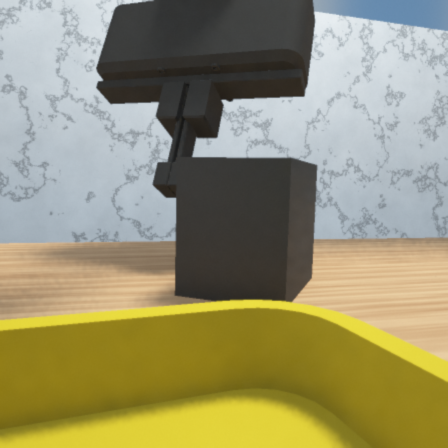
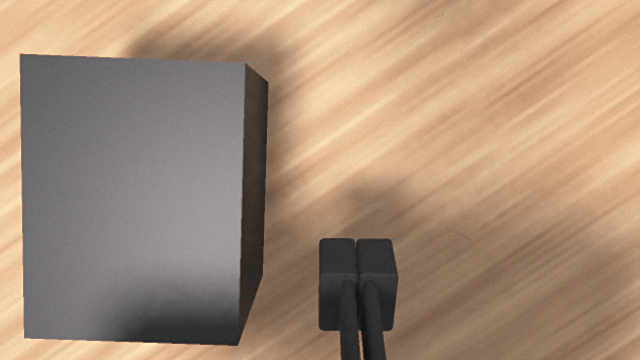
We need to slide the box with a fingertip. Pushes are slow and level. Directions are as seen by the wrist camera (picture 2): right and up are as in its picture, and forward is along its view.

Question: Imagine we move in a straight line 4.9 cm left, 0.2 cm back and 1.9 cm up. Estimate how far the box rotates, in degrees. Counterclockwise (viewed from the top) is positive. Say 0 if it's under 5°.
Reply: 0

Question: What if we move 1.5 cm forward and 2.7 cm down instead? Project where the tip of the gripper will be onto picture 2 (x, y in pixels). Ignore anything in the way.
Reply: [350, 353]

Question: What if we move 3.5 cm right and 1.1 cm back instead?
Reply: [503, 272]
